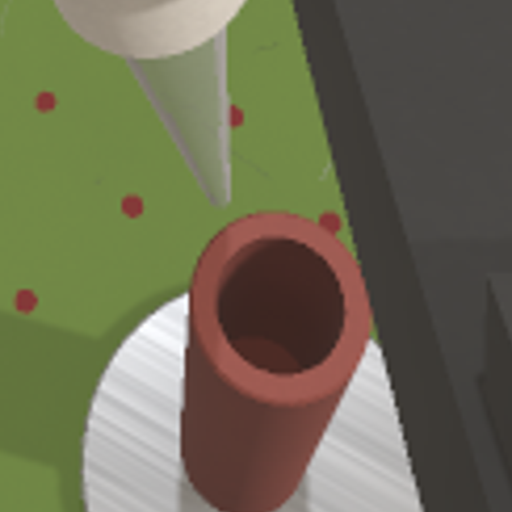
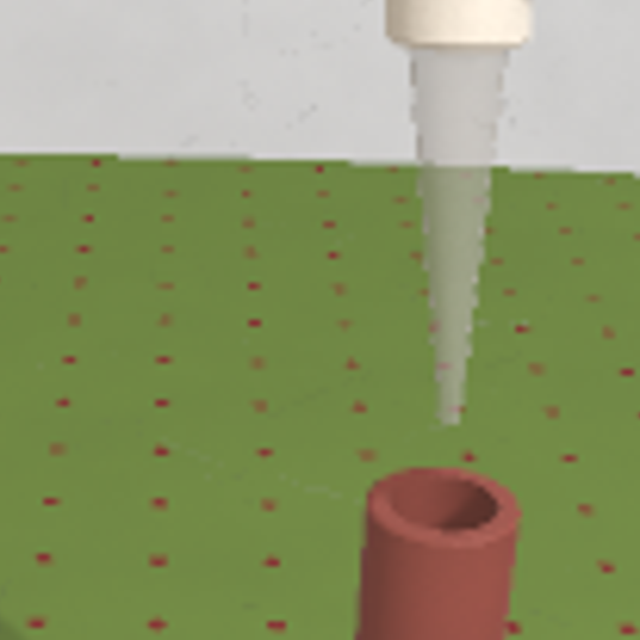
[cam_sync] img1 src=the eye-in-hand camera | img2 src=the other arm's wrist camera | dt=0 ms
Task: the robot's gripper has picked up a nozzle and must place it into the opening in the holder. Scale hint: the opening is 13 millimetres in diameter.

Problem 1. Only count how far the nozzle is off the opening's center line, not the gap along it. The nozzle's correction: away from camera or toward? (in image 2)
Toward the camera.
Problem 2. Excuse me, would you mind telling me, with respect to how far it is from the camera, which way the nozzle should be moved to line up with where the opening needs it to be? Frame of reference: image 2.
Nearer the camera
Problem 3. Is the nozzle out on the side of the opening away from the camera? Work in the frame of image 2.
Yes
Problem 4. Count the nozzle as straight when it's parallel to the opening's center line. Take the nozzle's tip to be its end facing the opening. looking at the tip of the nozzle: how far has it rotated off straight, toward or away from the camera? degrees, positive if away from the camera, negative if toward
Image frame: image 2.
-9.1°
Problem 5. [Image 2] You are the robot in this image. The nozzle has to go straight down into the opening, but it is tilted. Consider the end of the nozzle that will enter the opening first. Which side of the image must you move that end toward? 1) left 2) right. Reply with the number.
1
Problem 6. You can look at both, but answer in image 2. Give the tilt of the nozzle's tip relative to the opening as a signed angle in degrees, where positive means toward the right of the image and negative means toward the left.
+4.1°
